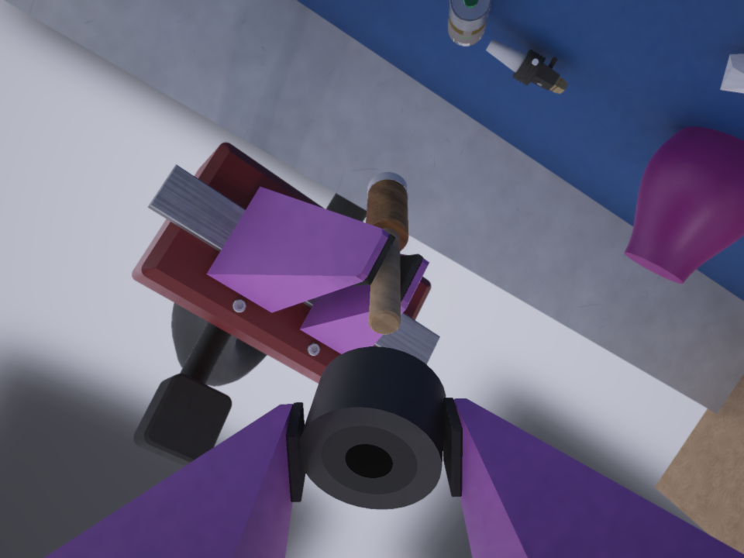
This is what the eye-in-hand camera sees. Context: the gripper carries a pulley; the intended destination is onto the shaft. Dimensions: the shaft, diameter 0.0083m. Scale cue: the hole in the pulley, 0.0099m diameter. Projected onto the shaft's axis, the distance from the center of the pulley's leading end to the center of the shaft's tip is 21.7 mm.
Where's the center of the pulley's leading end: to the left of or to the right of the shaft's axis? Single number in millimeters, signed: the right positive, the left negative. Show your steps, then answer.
Leading end at (382, 395), shaft at (384, 324)
Gap along the axis ≈ 21.7 mm
Pushed straight on, it lands at (383, 332)
Its miss has a component of 0.6 px to the left
Scale that way ≈ 3.87 px/mm
Offset = 0.6 / 3.87 = 0.2 mm
=> -0.2

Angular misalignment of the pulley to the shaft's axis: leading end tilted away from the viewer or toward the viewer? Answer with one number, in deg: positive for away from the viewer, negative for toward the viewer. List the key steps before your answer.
If it were straight, the pulley would be seen about 47° from end-on
It's seen about 43° from end-on
Its rear end leans 47 - 43 = 4° toward the viewer, so its leading end points away from the viewer
=> +4

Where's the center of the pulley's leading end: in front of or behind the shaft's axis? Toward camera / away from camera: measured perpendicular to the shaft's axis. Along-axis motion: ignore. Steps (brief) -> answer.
Leading end at (382, 395), shaft at (384, 324)
Gap along the axis ≈ 21.7 mm
Pushed straight on, it lands at (383, 332)
Its miss has a component of 8.8 px away from the viewer
Scale that way ≈ 2.92 px/mm
Offset = 8.8 / 2.92 = 3.0 mm
=> behind

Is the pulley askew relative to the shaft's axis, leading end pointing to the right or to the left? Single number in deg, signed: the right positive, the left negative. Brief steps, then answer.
Leading end at (382, 395)
10 mm back along its center line: (375, 426)
If it were straight, that would be at (381, 429)
The difference has a component of 5.5 px to the left
At about 4.58 px/mm, that's 5.5 / 4.58 = 1.2 mm
Its rear end leans asin(1.2 / 10) = 7° that way, so its leading end points to the right
=> +7
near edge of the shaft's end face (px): (384, 313)
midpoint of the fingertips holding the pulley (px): (374, 431)
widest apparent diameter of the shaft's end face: 27 px
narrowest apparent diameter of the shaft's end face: 20 px
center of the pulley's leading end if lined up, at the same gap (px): (383, 386)
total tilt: 8°
